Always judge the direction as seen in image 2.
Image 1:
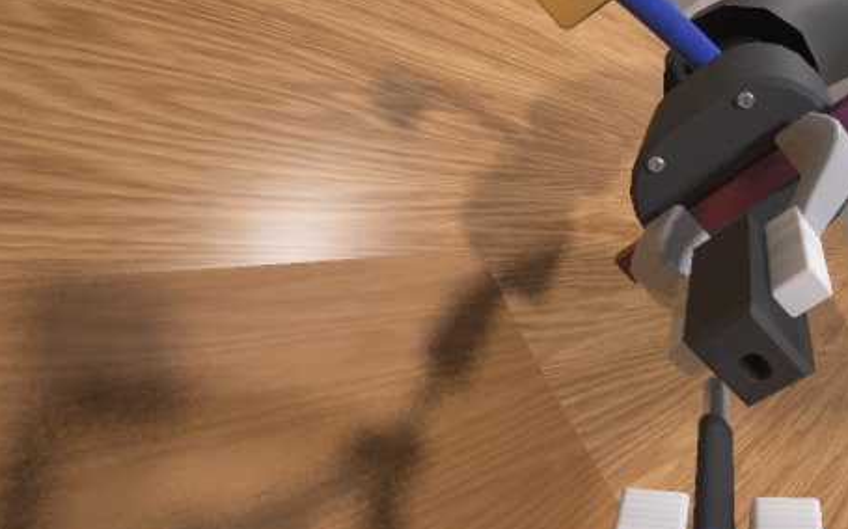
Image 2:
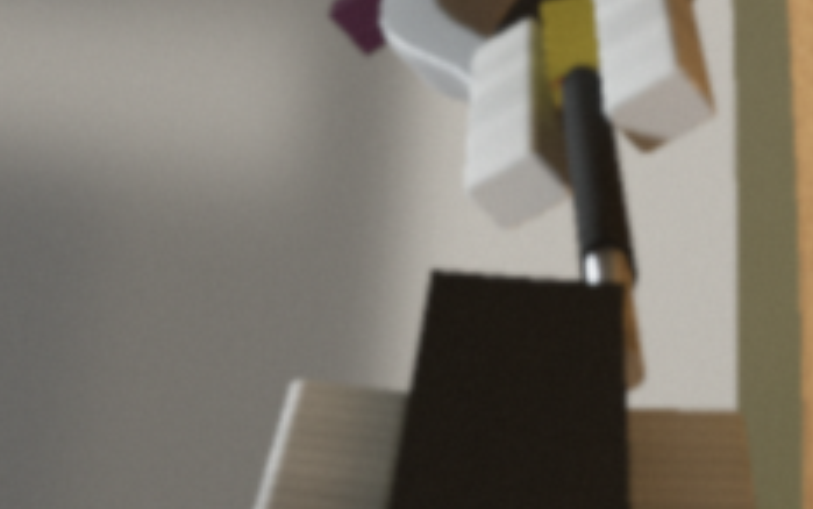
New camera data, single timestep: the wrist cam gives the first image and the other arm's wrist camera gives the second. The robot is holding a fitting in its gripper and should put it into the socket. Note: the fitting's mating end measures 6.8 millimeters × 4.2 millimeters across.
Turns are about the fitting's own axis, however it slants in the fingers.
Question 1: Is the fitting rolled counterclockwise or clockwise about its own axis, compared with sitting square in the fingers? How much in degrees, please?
Clockwise, 23°

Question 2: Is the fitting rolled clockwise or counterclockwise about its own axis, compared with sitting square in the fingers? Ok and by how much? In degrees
Clockwise, 23°
